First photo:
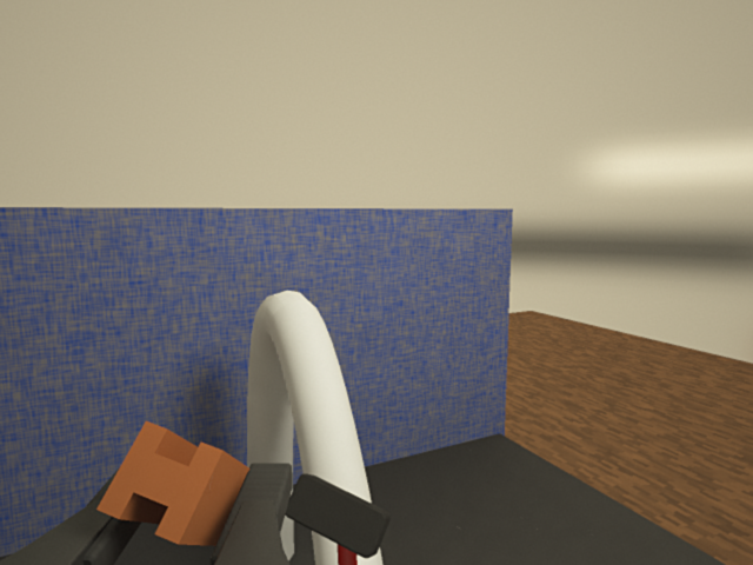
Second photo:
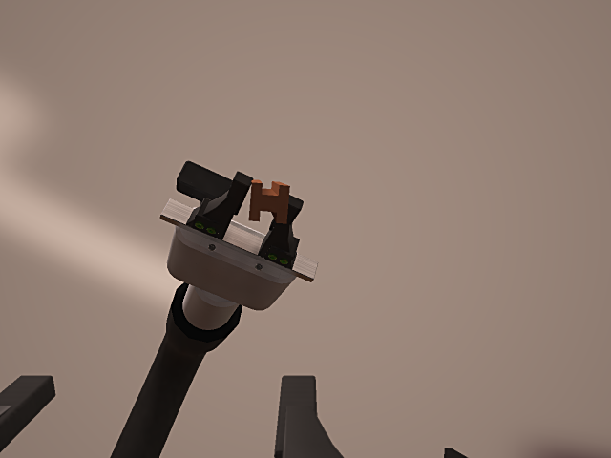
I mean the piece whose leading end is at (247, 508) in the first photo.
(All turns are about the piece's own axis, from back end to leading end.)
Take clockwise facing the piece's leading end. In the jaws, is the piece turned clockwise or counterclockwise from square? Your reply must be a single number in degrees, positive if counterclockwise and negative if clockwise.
19
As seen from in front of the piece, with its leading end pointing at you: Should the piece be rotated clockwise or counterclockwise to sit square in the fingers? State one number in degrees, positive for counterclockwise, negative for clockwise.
-19
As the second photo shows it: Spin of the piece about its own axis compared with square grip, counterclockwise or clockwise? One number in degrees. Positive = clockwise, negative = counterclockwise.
-19
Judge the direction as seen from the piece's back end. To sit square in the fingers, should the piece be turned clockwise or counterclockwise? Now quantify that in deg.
Counterclockwise, 19°
